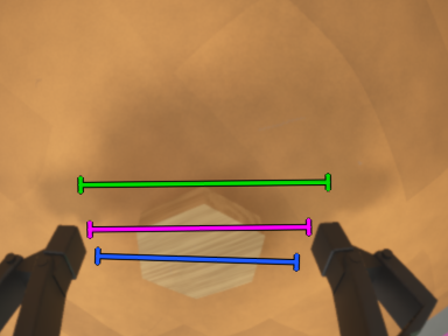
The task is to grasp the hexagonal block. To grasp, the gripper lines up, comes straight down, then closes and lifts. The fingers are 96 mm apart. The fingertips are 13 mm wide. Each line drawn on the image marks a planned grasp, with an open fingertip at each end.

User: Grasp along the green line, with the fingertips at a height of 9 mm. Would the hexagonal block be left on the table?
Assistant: Yes
